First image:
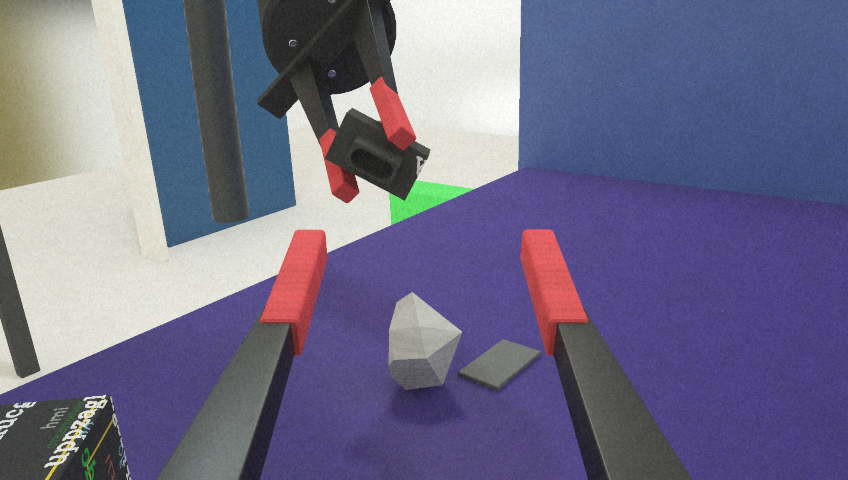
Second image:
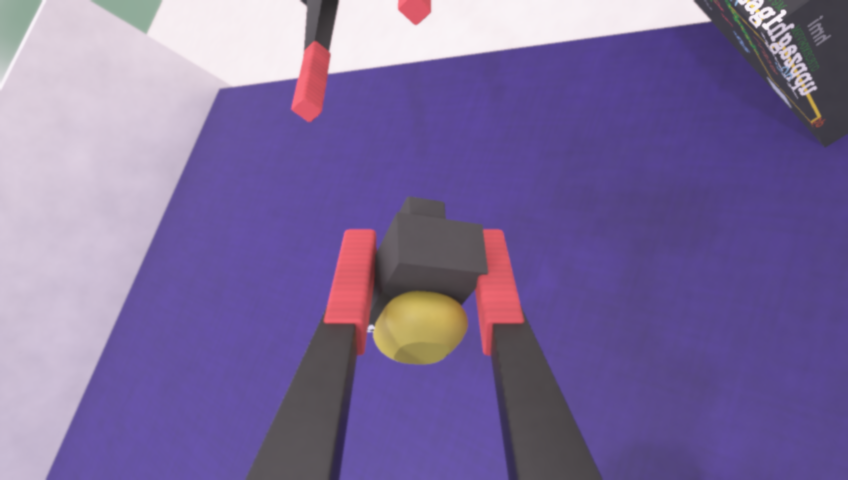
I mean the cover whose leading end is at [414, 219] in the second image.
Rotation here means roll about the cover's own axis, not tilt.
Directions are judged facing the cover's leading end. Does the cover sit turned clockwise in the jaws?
No

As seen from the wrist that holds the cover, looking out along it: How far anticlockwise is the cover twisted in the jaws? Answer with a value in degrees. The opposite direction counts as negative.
-18

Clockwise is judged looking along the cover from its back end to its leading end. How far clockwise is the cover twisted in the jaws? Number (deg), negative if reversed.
18

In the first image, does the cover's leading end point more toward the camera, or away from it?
Toward

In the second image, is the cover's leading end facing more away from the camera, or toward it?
Away

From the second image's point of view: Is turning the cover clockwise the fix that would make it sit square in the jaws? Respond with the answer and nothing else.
No
